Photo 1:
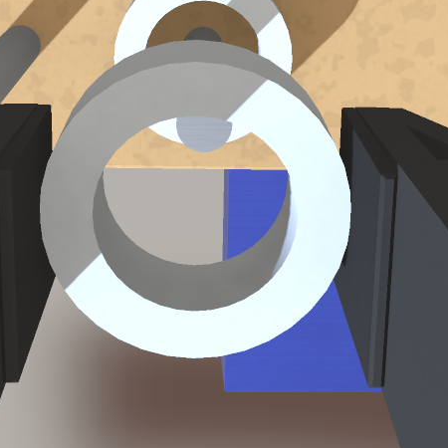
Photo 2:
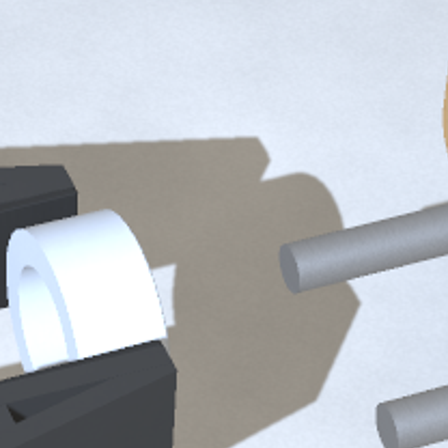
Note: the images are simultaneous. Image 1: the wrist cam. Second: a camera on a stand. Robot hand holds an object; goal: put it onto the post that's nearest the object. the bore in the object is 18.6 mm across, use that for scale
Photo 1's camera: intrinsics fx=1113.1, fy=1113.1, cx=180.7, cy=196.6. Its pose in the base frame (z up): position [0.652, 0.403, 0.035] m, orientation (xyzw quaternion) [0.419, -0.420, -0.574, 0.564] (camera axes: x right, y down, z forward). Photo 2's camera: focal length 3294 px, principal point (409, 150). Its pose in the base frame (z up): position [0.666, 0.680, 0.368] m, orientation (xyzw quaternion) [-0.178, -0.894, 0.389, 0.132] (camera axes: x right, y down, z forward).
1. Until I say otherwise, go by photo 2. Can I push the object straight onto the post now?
Yes. It's lined up and straight, so guide it straight on.
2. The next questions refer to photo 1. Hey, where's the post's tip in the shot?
(204, 125)
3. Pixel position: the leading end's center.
(195, 178)
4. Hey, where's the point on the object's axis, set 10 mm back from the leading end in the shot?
(195, 209)
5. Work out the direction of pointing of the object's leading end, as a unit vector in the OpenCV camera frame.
[0.01, -0.30, 0.95]
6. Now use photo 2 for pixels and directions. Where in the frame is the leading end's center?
(131, 314)
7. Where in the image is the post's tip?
(289, 269)
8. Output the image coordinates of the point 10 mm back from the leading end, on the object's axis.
(58, 332)
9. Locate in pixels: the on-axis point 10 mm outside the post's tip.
(219, 286)
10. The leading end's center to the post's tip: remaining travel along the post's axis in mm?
22.8 mm
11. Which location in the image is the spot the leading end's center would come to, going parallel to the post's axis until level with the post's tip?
(292, 273)
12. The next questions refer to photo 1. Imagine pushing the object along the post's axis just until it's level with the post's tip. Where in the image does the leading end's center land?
(195, 125)
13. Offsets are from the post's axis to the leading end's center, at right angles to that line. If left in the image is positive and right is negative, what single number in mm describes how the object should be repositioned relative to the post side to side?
-1.0 mm
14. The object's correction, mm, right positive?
1.0 mm
